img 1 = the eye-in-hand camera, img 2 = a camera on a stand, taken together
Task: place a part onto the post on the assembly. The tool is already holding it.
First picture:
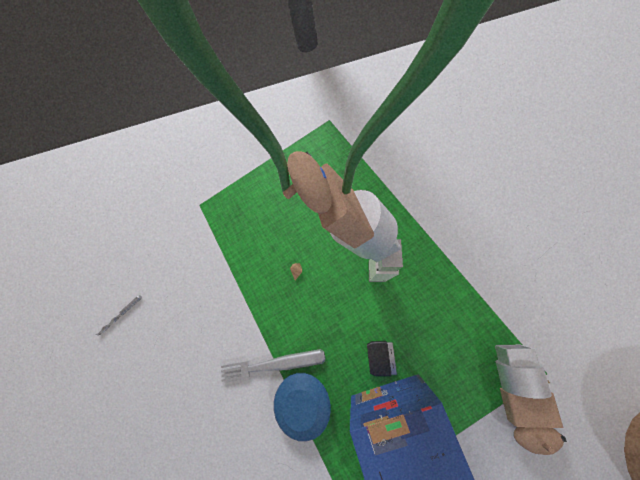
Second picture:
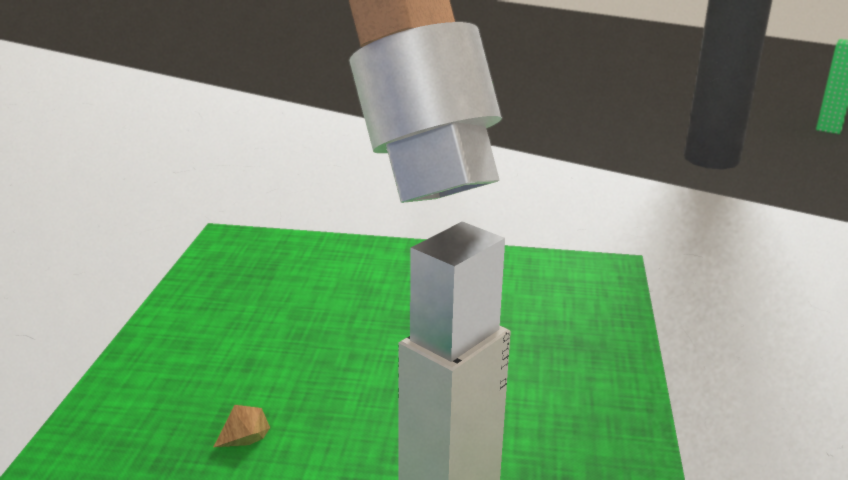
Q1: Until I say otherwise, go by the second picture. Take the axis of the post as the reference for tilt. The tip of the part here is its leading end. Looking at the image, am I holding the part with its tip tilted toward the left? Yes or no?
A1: No
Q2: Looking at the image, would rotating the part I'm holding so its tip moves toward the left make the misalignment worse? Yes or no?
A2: No
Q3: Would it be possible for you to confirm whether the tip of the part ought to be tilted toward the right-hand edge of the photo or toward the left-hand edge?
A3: It ought to be tilted toward the left-hand edge.
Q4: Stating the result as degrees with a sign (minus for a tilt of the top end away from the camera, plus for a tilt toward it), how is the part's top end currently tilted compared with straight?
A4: -27.7°
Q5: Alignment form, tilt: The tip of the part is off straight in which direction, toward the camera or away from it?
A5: The tip is off straight by 27.7° toward the camera.
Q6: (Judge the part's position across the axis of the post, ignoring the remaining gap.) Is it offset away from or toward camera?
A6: Away
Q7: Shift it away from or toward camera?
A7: Toward
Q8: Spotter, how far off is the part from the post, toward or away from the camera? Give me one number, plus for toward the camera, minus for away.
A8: -10.7 mm
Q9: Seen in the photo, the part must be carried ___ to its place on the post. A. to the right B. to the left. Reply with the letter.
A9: A
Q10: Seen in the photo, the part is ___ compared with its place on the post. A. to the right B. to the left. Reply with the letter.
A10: B
